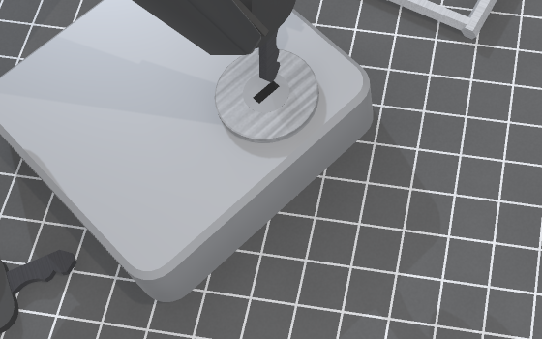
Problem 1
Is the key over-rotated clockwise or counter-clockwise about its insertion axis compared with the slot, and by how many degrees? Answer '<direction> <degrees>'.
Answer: counter-clockwise 19
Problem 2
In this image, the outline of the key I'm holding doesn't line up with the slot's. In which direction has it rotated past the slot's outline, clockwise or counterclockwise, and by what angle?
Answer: Counterclockwise, 19°.
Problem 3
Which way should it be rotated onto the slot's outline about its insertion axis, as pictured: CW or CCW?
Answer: CW
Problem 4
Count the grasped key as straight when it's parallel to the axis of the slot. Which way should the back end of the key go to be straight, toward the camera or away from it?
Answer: Toward the camera, by 14°.
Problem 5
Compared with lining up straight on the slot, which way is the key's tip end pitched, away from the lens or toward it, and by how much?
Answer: Toward the lens, 14°
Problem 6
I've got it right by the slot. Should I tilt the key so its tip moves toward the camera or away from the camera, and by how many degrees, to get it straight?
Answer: Tip away from the camera, 14°
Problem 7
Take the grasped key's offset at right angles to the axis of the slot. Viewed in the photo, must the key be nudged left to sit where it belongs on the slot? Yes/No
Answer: Yes
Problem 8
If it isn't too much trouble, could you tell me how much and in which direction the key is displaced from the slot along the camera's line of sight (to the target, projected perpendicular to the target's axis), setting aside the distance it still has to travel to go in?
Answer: 2.9 mm away from the camera
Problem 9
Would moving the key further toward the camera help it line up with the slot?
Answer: Yes
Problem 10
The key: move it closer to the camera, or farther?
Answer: Closer
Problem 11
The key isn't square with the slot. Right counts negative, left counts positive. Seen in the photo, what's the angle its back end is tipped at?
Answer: -12°
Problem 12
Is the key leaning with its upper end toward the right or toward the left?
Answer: Its upper end is leaning toward the right.
